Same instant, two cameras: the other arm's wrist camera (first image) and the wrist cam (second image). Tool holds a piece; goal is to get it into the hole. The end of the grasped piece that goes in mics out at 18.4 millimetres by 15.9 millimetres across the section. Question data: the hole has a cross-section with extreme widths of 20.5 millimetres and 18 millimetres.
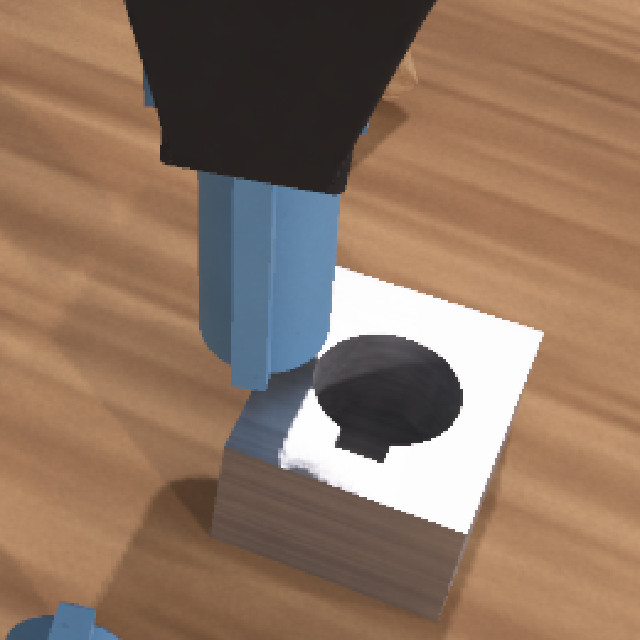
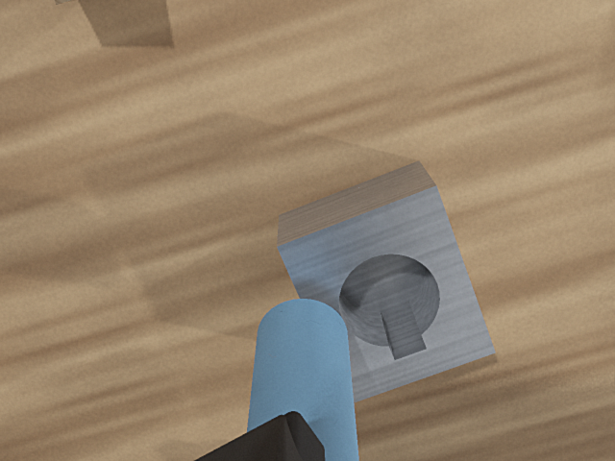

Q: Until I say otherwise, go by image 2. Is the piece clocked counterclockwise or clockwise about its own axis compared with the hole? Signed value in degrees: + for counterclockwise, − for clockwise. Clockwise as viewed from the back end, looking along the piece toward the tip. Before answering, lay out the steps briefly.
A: Across its tip, its midline runs from (268, 352) to (337, 317)
Matched to the hole, that would run from (265, 347) to (340, 322)
So it's rolled about 10° counterclockwise
So: 10
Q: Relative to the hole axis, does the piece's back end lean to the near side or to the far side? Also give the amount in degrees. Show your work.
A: If it were straight, the piece would be seen about 27° from end-on
It's seen about 35° from end-on
Its back end leans 35 - 27 = 8° to the far side, so its tip points to the near side
So: 8° to the far side
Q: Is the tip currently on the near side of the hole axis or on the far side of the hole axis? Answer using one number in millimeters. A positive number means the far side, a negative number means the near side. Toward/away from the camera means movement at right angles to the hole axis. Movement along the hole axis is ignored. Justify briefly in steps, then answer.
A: Image 2: tip at (302, 334), hole at (389, 301)
Image 1: tip at (264, 325), hole at (387, 388)
Let g be the gap along the axis, d the offset away from image 2's camera, and s the offset to the right in image 2
s ≈ -16.1 mm
In image 2 it looks 1.4 mm out along the axis: 0.43 g + 0.89 d + 0.13 s = 1.4
In image 1 it looks 4.0 mm out along the axis: 0.67 g - 0.7 d - 0.25 s = 4.0
Solving: g = 2.7 mm, d = 2.6 mm
So: 2.6
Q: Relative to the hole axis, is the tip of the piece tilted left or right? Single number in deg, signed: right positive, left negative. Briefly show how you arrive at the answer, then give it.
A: Tip at (302, 334)
10 mm back along its center line: (302, 369)
If it were straight, that would be at (303, 363)
The difference has a component of 2.1 px left
At about 6.12 px/mm, that's 2.1 / 6.12 = 0.3 mm
Its back end leans asin(0.3 / 10) = 2° that way, so its tip points right
So: 2
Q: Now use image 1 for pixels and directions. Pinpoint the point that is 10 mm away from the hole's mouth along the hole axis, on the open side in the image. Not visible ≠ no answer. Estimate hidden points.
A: (401, 332)
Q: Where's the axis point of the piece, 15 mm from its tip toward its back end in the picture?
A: (267, 246)
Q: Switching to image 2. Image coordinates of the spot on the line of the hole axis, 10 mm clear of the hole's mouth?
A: (397, 326)
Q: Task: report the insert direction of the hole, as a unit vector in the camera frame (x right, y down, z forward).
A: [-0.02, -0.33, 0.95]
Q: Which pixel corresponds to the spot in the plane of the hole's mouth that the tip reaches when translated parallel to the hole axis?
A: (302, 328)
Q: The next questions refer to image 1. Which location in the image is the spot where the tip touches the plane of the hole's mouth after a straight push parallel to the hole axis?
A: (262, 339)
